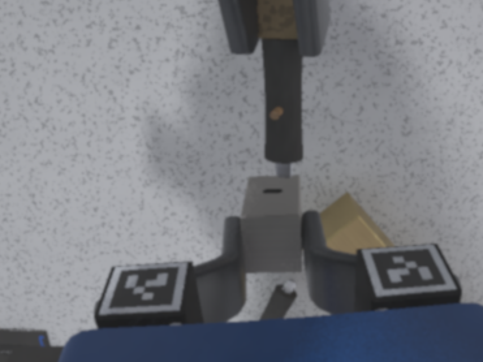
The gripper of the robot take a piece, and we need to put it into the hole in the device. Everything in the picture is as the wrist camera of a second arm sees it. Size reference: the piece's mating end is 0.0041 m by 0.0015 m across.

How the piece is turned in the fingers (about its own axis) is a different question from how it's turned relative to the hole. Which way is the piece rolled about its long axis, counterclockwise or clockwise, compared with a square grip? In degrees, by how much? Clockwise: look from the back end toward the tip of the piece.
Hard to tell from this view: somewhere between 26° clockwise and 10° counterclockwise. A closer look or another angle would help.

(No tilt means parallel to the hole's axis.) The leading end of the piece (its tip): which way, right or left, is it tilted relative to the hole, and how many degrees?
Left, 2°

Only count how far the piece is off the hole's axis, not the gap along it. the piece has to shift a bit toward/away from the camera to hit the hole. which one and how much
away, 1.2 mm

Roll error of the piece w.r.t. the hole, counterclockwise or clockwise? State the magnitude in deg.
Hard to tell from this view: somewhere between 33° clockwise and 3° counterclockwise. A closer look or another angle would help.

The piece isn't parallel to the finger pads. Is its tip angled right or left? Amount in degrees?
0°
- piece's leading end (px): (284, 176)
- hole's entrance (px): (272, 191)
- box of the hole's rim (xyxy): [263, 189, 281, 193]
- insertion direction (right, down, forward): [0.06, 0.83, 0.55]
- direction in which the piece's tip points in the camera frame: [0.02, 0.84, 0.54]
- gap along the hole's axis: 4.3 mm
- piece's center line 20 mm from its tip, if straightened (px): (279, 98)
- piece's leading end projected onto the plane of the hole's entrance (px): (284, 192)
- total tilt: 2°
